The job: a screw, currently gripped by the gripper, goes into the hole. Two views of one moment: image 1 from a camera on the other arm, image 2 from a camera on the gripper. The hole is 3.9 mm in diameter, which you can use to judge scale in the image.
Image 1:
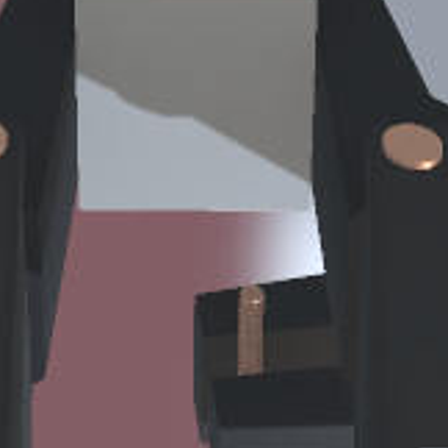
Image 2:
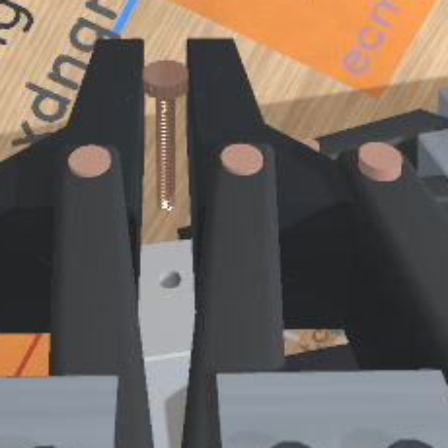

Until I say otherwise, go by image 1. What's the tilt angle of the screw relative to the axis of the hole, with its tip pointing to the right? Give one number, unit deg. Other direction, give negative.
0

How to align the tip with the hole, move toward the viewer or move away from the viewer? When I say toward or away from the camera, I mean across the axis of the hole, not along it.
toward

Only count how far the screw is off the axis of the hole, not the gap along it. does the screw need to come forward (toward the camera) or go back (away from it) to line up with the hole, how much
forward, 2.1 mm
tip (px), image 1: [251, 292]
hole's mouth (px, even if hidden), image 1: [171, 119]
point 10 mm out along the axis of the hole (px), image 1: [170, 196]
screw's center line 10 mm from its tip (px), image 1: [250, 362]
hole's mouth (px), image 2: [169, 279]
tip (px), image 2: [166, 203]
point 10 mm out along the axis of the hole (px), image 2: [169, 232]
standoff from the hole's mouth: 24.7 mm
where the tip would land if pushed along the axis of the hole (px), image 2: [166, 330]
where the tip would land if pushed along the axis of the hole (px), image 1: [255, 110]

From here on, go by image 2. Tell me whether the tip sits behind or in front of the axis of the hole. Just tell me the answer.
in front

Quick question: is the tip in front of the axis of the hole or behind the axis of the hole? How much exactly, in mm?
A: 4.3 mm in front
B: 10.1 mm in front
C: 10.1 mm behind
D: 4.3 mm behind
B

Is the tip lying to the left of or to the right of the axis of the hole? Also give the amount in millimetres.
left, 0.5 mm

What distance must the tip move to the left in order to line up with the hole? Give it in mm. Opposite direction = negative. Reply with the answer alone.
-0.5
